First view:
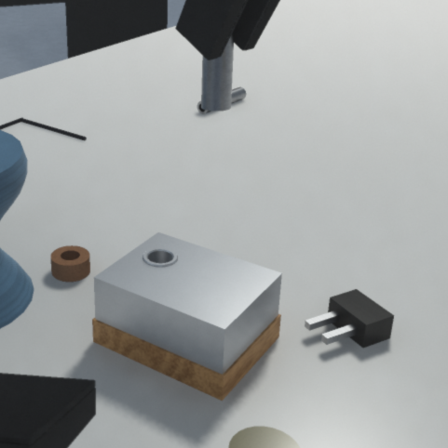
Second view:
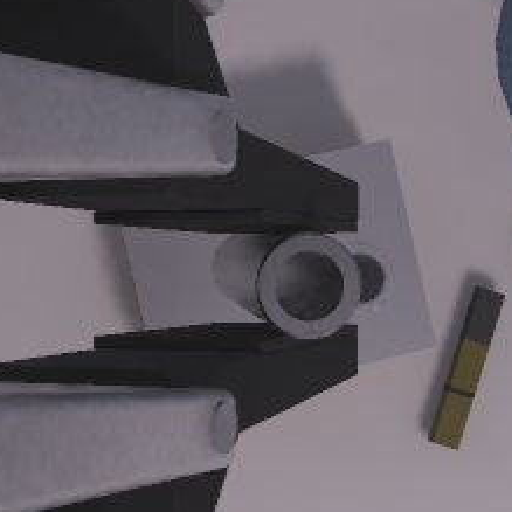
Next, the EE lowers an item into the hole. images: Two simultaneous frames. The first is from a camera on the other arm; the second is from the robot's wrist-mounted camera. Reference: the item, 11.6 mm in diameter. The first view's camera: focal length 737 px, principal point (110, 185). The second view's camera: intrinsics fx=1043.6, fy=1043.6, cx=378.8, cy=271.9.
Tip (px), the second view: (248, 267)
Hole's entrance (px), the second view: (360, 278)
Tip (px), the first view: (216, 107)
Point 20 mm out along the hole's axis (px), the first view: (160, 218)

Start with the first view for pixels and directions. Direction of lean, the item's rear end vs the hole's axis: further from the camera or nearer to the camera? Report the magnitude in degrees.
Further, 3 degrees

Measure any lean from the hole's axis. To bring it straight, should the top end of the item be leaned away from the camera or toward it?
Lean it 3 degrees toward the camera.
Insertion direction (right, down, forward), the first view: [0.02, 0.91, 0.42]

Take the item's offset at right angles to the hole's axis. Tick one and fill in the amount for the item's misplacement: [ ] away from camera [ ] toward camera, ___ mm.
Toward camera, 25 mm

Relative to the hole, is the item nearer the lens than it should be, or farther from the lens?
Nearer

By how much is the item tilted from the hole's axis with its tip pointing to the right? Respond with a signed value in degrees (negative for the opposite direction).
0

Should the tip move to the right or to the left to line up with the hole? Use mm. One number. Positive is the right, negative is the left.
-22
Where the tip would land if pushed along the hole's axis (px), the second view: (222, 269)
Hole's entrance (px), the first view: (160, 256)
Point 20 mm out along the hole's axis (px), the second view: (376, 278)
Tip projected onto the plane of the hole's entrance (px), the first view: (208, 286)
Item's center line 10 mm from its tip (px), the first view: (216, 81)
